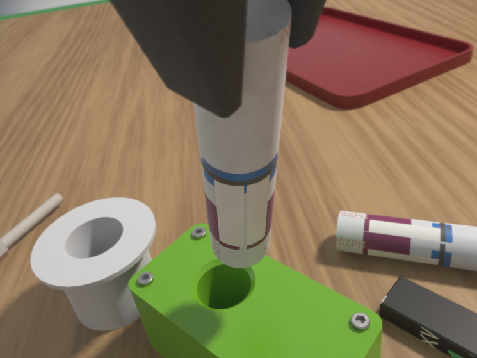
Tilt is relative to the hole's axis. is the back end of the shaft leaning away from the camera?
no
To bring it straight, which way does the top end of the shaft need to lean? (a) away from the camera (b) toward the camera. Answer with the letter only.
a
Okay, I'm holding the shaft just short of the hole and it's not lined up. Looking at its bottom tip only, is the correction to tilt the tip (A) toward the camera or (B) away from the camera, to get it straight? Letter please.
A
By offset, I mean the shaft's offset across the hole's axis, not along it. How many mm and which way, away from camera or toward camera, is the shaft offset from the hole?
7.7 mm toward the camera.
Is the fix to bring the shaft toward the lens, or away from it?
Away from the lens, 7.7 mm.
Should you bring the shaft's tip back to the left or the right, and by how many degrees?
The right, 4°
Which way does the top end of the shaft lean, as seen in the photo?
Right
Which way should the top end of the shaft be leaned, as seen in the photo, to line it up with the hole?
Left
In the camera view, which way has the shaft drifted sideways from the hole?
To the right
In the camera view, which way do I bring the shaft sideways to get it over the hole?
To the left
